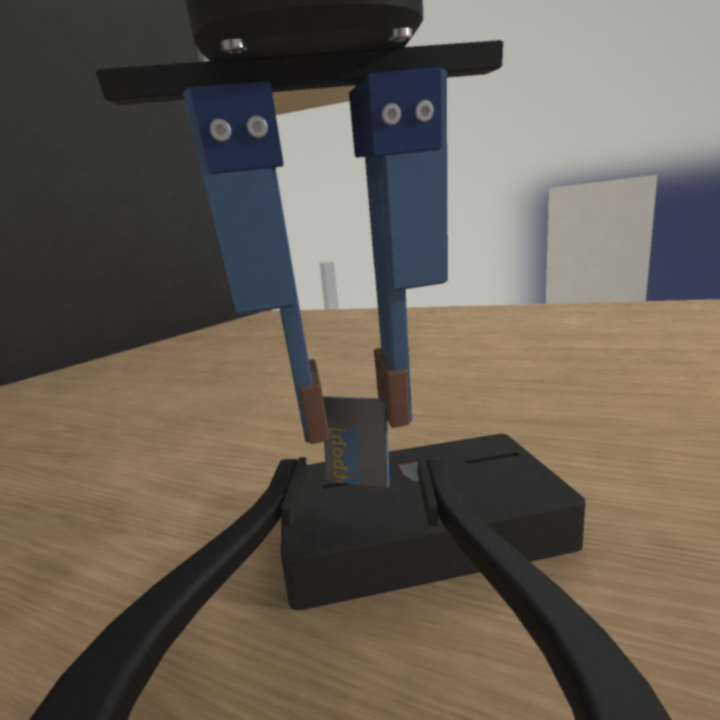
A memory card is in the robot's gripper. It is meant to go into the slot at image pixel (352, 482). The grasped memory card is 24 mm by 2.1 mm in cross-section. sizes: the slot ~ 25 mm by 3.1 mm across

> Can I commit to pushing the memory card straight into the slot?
No. Tilt the memory card's upper end 3 degrees to the left and 7 degrees toward the viewer, pivoting on its bottom. Twist it 30 degrees anticlockwise, as seen from its upper end. Move the memory card 2 mm to the left and 21 mm away from the viewer. Then slide it straight in.
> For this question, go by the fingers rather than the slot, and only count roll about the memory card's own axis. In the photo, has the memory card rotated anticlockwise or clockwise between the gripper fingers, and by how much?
It has rotated 29° clockwise between the fingers.
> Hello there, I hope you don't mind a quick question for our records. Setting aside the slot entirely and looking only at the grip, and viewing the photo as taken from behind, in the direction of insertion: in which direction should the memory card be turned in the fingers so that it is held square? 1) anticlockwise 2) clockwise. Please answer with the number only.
1
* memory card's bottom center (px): [357, 483]
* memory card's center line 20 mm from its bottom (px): [354, 430]
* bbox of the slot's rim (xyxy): [322, 475, 381, 489]
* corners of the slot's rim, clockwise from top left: [322, 485], [380, 475], [381, 478], [322, 489]
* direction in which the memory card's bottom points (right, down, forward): [0.04, 0.99, 0.14]
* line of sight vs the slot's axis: 59 degrees
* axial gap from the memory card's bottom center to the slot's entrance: 12 mm
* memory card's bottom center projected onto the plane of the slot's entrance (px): [359, 511]
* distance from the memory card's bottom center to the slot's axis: 21 mm
